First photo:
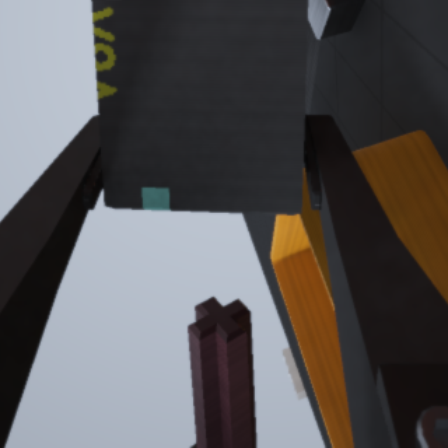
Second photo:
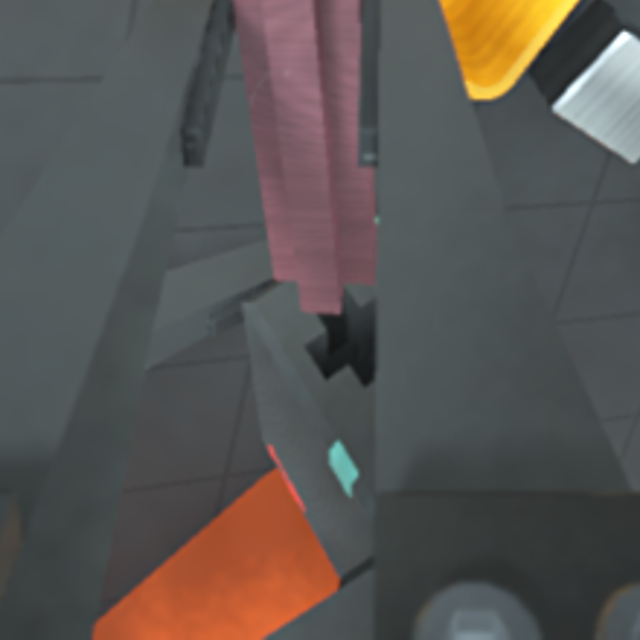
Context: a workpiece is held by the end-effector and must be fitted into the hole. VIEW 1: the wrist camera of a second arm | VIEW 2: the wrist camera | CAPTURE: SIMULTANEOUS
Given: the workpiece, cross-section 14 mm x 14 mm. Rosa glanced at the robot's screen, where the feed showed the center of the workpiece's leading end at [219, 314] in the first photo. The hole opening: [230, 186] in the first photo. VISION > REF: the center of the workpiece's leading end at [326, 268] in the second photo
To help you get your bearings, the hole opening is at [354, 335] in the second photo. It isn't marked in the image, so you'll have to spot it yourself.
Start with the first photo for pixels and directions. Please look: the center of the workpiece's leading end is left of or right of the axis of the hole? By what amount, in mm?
Left, 2.7 mm

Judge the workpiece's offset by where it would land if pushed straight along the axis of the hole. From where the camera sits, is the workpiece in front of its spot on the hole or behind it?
in front

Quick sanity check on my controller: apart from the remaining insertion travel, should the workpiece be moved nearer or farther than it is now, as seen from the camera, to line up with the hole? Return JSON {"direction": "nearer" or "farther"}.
{"direction": "farther"}
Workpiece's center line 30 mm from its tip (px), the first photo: [225, 420]
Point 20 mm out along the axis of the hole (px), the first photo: [230, 263]
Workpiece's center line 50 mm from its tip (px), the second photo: [302, 24]
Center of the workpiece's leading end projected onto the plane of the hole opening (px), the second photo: [332, 367]
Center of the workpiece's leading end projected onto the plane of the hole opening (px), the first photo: [218, 199]

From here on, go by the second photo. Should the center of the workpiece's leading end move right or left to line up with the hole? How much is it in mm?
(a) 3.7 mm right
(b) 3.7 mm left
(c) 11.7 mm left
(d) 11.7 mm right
a

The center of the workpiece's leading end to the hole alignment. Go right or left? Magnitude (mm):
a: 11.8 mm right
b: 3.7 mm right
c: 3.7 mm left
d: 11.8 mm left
b

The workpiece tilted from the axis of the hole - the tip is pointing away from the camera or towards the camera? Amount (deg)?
Towards, 2°
